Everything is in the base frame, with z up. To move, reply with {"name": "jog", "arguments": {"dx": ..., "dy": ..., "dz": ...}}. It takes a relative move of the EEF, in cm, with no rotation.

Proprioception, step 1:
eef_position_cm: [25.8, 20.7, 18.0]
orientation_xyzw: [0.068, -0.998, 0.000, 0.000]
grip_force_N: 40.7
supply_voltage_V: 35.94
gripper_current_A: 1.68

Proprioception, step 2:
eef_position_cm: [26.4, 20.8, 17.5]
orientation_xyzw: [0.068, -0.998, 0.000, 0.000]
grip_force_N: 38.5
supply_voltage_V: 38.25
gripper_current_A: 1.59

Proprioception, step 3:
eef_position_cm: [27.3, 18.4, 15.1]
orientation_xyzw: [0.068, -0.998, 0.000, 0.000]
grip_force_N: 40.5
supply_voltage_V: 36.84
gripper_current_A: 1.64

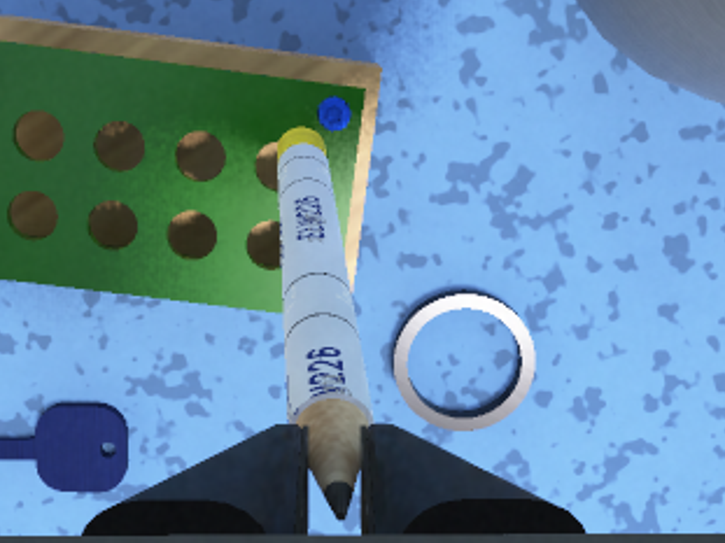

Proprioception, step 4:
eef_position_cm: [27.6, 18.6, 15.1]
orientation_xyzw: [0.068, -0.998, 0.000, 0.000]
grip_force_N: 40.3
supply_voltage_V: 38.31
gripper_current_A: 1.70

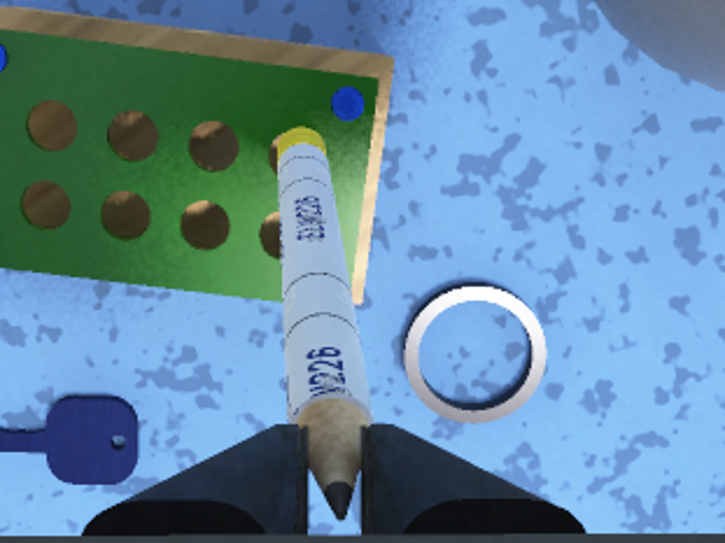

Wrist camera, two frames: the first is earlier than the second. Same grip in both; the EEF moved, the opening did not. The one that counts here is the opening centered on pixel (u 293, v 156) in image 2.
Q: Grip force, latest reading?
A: 40.3 N
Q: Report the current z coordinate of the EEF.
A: 15.1
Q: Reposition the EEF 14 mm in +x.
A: {"name": "jog", "arguments": {"dx": 1.4, "dy": 0.0, "dz": 0.0}}
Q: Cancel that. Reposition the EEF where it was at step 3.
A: {"name": "jog", "arguments": {"dx": -0.3, "dy": -0.2, "dz": 0.0}}
